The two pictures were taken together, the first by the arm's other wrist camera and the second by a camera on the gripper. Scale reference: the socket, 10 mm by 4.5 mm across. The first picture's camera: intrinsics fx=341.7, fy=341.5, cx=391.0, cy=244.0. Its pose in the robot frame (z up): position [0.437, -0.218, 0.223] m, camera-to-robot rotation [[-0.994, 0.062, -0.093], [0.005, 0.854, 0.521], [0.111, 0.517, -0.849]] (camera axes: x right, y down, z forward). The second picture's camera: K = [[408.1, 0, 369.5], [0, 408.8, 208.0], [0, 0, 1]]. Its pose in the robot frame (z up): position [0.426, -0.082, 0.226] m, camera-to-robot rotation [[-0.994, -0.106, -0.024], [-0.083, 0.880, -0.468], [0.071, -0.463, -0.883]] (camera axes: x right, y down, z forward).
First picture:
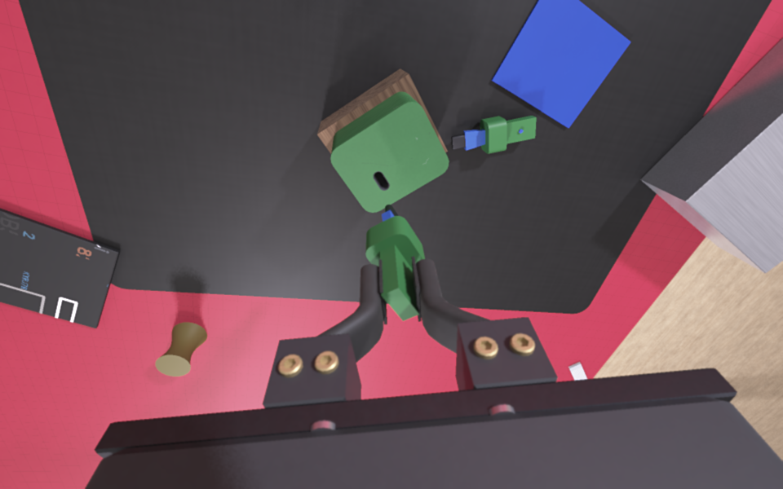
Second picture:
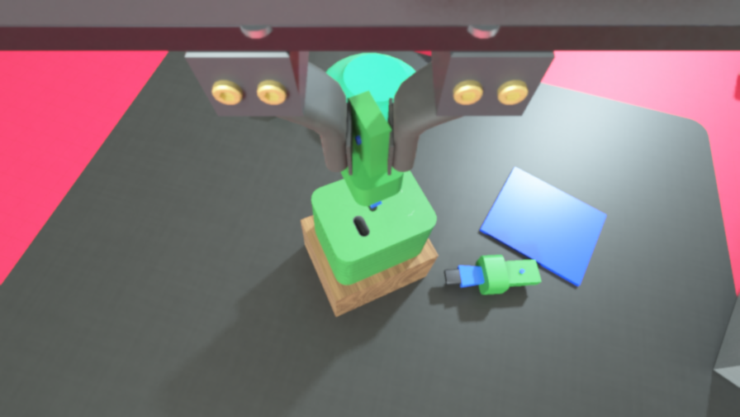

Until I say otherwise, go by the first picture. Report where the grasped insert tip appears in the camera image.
(392, 212)
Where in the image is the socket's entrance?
(381, 181)
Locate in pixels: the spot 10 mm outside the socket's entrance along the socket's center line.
(383, 188)
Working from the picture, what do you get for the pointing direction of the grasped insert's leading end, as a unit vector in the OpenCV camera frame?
[-0.05, -0.59, 0.81]
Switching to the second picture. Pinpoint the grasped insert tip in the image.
(369, 201)
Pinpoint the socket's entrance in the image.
(361, 226)
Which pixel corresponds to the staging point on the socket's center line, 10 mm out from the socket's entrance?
(362, 215)
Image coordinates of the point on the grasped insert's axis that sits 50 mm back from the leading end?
(369, 121)
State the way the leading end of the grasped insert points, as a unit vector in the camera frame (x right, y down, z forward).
[0.00, 0.39, 0.92]
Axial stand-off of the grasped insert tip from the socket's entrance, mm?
28.3 mm
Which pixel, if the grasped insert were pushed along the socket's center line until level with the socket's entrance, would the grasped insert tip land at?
(365, 233)
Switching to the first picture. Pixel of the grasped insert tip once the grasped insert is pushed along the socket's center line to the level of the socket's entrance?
(385, 187)
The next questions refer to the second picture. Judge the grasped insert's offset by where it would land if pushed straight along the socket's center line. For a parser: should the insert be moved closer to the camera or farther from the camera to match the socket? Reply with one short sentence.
It should be moved farther from the camera.
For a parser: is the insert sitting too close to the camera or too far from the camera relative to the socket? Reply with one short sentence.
It is too close to the camera.
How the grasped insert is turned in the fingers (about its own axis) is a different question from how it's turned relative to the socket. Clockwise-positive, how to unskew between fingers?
+25°
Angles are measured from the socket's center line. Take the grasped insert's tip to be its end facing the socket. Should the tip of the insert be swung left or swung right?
It should be swung left.
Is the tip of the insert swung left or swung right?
It's swung right.
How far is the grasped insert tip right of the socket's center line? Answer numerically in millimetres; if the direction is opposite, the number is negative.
+2.1
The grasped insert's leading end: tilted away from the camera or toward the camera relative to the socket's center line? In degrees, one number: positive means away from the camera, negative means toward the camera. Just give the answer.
+5
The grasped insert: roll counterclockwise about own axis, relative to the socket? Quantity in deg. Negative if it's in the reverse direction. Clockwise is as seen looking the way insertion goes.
0
